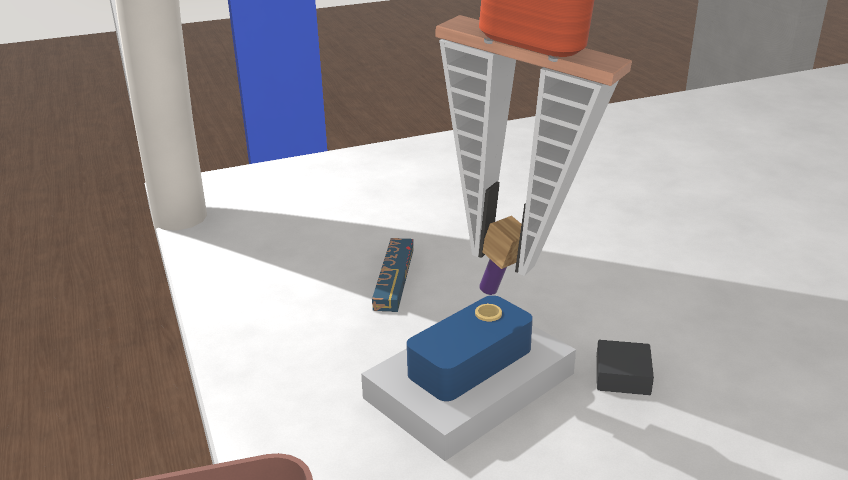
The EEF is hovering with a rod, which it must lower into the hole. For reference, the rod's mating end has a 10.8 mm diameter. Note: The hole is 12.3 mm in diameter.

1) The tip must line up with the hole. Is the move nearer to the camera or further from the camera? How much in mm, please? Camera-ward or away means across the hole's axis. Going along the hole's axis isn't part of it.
Further, 5 mm

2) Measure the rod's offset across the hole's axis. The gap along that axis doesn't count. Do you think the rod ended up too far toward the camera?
Yes

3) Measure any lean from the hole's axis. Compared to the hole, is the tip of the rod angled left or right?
Left.

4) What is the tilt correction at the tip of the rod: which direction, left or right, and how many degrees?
Right, 15°

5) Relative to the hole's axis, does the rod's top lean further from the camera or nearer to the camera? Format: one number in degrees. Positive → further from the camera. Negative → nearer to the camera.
-8

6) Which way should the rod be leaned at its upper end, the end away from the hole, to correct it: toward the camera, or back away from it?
Back away from it

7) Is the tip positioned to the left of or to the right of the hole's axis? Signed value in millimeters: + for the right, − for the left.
-1

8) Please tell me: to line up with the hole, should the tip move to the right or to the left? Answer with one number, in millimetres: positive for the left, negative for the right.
-1
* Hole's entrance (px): (488, 310)
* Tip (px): (487, 289)
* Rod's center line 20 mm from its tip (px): (497, 264)
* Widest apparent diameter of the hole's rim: 21 px
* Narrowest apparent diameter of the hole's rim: 12 px
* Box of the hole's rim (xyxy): [478, 305, 499, 316]
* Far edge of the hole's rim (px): (488, 305)
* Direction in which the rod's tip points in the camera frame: [-0.24, 0.76, 0.61]
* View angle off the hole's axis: 56°
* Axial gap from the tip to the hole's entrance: 18 mm
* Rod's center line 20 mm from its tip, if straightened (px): (488, 260)
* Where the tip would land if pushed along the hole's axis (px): (487, 315)
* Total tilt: 17°
